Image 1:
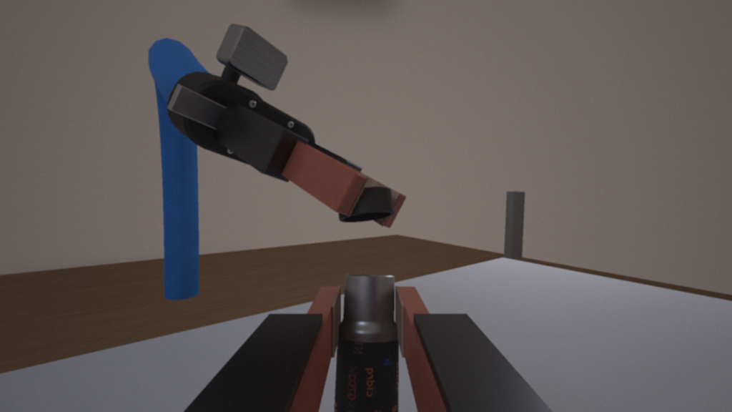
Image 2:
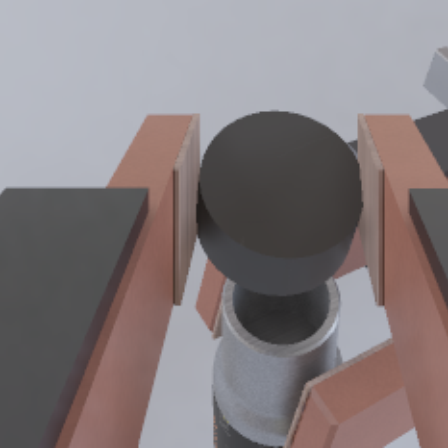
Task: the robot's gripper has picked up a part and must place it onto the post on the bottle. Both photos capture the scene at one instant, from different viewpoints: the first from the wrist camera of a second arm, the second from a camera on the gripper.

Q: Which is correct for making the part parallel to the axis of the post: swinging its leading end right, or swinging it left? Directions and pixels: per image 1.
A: Left
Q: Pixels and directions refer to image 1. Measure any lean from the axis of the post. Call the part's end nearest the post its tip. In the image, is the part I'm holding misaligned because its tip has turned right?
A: Yes
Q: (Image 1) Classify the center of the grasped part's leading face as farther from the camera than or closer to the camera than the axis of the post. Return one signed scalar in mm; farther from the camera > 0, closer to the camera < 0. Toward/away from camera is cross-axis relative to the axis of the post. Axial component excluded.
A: 4.0
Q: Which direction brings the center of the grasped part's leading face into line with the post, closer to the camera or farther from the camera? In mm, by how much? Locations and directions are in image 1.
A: 4.0 mm closer
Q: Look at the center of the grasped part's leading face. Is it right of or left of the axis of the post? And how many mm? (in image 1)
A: 2.2 mm left
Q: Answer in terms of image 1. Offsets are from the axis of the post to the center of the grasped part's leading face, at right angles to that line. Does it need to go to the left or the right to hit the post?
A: right
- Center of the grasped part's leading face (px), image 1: [367, 217]
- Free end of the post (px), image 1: [369, 275]
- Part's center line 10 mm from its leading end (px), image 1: [364, 198]
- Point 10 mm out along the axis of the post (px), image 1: [370, 254]
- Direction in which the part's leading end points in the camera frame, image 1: [0.13, 0.97, -0.20]
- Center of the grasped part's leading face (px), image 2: [274, 218]
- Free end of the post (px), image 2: [281, 298]
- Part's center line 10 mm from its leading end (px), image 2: [281, 186]
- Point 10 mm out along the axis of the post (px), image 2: [282, 266]
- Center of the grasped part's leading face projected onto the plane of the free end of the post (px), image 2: [271, 316]
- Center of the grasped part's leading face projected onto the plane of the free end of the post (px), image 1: [365, 274]
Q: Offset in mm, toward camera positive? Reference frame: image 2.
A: 4.1 mm
